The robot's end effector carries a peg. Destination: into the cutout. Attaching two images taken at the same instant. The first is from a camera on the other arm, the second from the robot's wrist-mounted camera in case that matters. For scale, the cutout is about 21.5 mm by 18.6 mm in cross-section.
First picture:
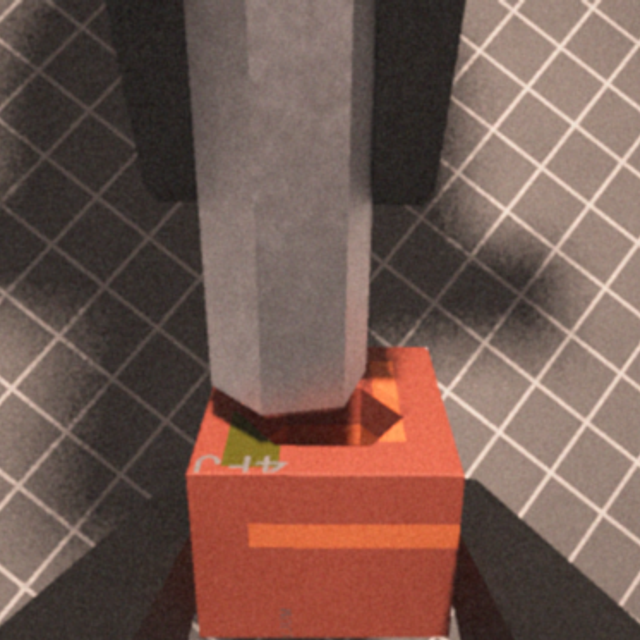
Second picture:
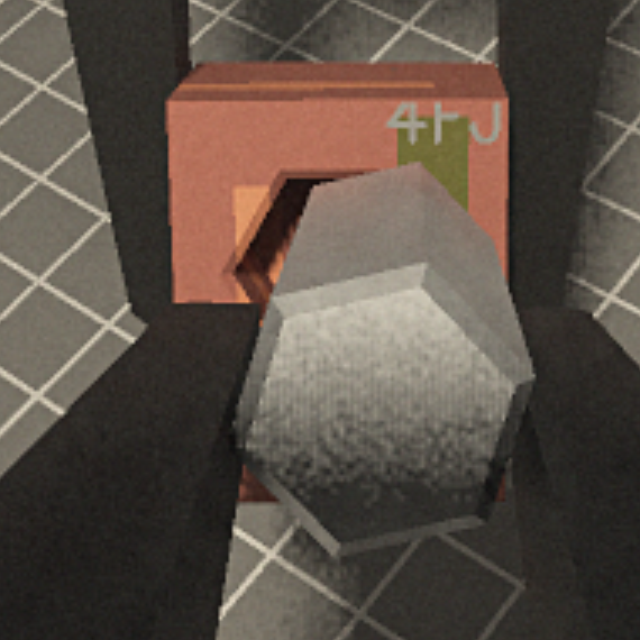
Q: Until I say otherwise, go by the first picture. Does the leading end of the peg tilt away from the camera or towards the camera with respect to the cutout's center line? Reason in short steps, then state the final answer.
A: Leading end at (290, 385)
30 mm back along its center line: (286, 141)
If it were straight, that would be at (286, 137)
The difference has a component of 3.1 px towards the camera
At about 1.29 px/mm, that's 3.1 / 1.29 = 2.4 mm
Its rear end leans asin(2.4 / 30) = 5° that way, so its leading end points away from the camera
Final answer: Away
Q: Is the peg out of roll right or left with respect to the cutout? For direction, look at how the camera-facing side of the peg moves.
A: Right
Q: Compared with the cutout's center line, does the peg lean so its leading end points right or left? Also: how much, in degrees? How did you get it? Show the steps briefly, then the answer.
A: Leading end at (290, 385)
30 mm back along its center line: (286, 141)
If it were straight, that would be at (286, 137)
The difference has a component of 0.3 px right
At about 9.12 px/mm, that's 0.3 / 9.12 = 0.0 mm
Its rear end leans asin(0.0 / 30) = 0° that way
Final answer: 0°
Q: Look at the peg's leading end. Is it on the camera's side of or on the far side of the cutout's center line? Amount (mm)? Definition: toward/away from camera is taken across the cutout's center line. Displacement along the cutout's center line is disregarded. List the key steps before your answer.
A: The first picture: leading end at (290, 385), cutout at (323, 409)
The second picture: leading end at (387, 261), cutout at (343, 275)
Let g be the gap along the axis, d the offset away from the first picture's camera, and s the offset to the right in the first picture
s ≈ -4.3 mm
In the first picture it looks 3.0 mm out along the axis: 0.9 g + 0.43 d + 0.01 s = 3.0
In the second picture it looks -1.7 mm out along the axis: 0.28 g + 0.95 d + 0.14 s = -1.7
Solving: g = 4.6 mm, d = -2.5 mm
Final answer: 2.5 mm to the camera's side
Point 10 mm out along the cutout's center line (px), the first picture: (324, 338)
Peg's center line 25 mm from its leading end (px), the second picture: (384, 323)
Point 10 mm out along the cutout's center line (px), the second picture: (340, 306)
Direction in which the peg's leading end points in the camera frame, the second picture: [-0.01, -0.13, 0.99]
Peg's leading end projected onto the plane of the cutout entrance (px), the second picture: (388, 248)
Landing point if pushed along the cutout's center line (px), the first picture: (290, 418)
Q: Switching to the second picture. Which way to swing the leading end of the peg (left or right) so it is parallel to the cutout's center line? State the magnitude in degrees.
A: 1° left
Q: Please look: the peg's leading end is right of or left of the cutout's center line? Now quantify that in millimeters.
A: 4.0 mm right
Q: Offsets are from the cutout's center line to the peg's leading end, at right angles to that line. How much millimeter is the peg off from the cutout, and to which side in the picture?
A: 4.0 mm to the right
